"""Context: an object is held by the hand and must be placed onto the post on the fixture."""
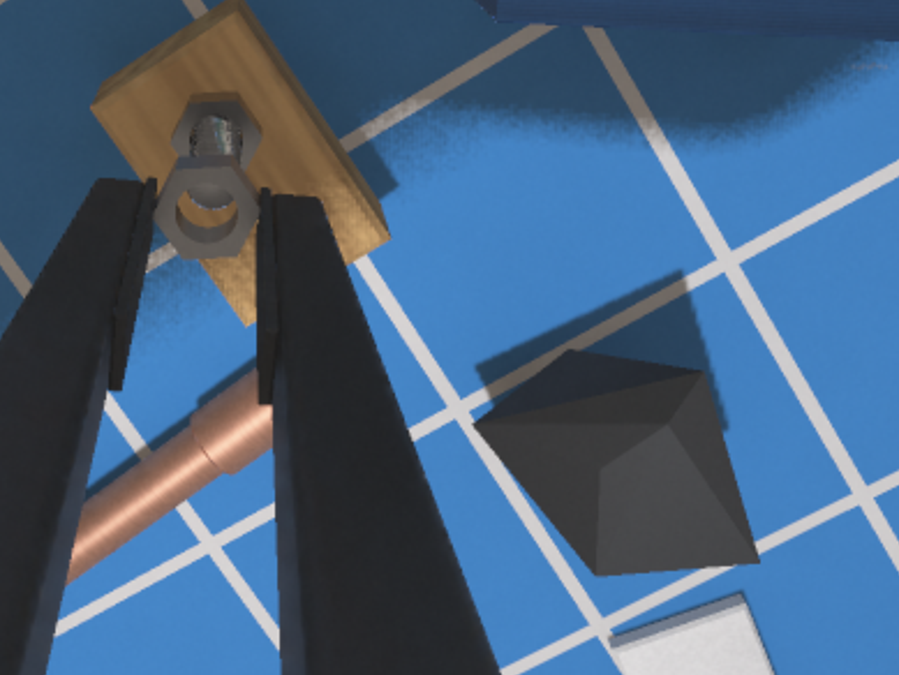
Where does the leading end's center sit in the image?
x=207, y=198

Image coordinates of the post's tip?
x=212, y=184

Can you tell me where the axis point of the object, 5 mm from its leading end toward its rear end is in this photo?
x=206, y=213

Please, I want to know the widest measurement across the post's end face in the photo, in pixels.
54 px

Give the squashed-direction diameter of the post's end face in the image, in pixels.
51 px

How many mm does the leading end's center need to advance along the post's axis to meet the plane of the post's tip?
3 mm

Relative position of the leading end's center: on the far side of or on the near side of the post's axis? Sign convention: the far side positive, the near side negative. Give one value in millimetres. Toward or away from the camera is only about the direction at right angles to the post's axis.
1

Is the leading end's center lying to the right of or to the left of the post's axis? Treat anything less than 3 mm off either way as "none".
none
